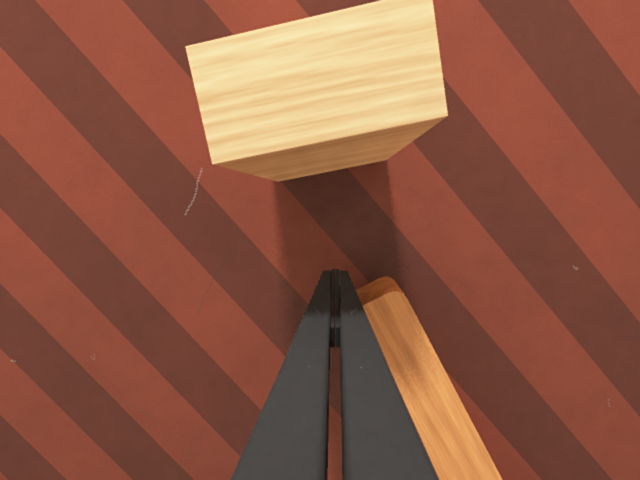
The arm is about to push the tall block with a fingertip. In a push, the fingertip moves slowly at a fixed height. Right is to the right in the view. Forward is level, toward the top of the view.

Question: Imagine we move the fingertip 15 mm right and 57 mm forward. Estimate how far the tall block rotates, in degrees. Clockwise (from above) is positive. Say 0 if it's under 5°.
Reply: -33
